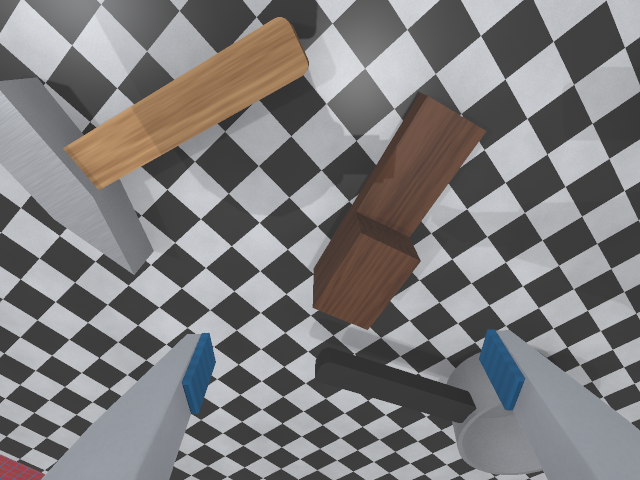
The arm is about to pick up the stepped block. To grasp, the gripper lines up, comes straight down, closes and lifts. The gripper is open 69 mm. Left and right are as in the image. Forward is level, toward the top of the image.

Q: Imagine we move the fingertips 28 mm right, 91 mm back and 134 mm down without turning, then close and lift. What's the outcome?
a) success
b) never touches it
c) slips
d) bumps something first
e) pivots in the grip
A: c

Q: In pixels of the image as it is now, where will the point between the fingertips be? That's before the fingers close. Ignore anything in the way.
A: [368, 299]

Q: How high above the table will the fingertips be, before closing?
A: 22 mm

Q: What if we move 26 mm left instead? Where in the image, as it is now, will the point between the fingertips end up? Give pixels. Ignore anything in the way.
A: [245, 345]

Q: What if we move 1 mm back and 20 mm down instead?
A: [342, 299]

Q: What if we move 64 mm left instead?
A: [98, 345]

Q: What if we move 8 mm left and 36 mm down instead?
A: [315, 267]

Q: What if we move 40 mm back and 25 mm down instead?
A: [338, 375]

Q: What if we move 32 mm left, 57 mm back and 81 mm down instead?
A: [273, 311]

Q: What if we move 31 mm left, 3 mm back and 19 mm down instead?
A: [241, 308]
